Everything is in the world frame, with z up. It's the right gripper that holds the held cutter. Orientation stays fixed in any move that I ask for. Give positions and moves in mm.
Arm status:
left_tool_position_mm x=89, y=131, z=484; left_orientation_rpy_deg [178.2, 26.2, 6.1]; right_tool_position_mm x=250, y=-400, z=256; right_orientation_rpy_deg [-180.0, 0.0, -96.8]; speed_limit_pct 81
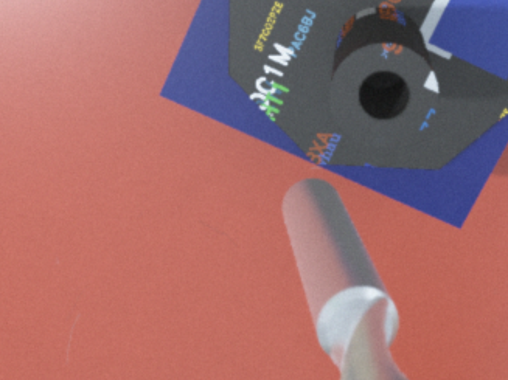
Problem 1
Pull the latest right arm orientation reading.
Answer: [-180.0, 0.0, -96.8]

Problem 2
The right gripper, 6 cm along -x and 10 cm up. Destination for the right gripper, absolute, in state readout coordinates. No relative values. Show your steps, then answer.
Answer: Now at x=250, y=-400, z=256
Move by x=-60, y=0, z=100
x: 250 - 60 = 190
y: -400 + 0 = -400
z: 256 + 100 = 356
Final answer: x=190, y=-400, z=356
